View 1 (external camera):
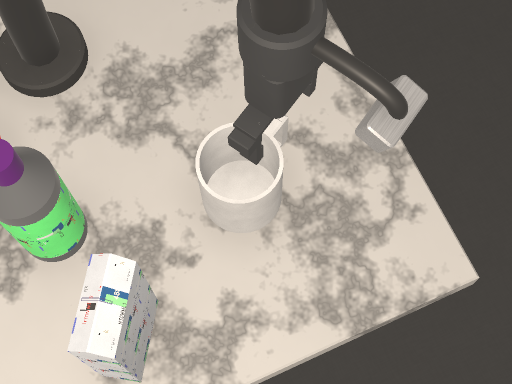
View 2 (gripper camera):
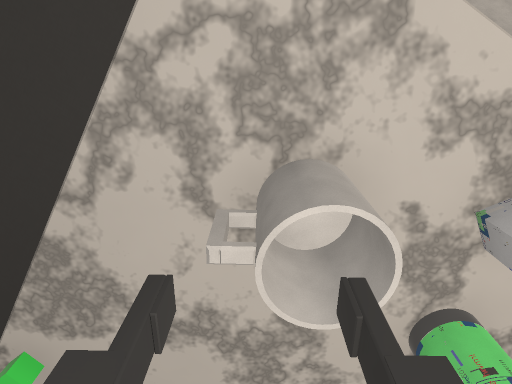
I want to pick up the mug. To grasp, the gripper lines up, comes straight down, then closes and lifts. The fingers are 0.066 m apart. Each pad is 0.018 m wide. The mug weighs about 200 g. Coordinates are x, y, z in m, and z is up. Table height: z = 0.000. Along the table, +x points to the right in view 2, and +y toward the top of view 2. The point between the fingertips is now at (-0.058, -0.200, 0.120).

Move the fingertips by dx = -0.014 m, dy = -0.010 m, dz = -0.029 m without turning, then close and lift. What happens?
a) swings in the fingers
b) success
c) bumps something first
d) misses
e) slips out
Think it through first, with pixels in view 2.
Open fingertips: (162, 271) and (294, 273)
Their height above the table: 0.091 m
Way in: clear.
Between the pads: nothing. They close 0.007 m short of it.
Answer: d

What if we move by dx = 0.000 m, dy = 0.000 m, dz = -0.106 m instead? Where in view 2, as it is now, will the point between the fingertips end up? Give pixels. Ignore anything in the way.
(257, 196)

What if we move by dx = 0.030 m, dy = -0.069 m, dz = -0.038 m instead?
(308, 348)
